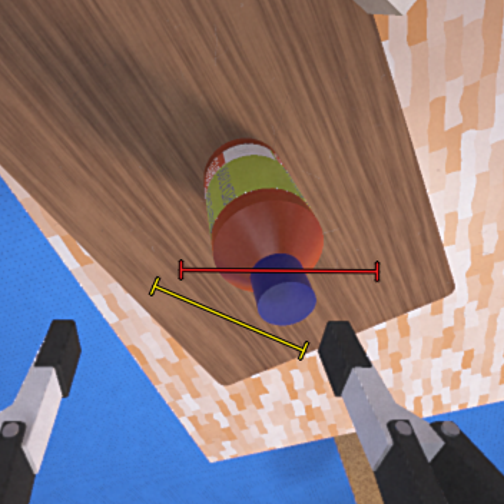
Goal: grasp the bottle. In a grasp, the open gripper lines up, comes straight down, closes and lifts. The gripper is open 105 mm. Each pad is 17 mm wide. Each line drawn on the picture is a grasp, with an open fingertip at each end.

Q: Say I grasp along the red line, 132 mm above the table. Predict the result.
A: It's held firmly, and lifts cleanly.
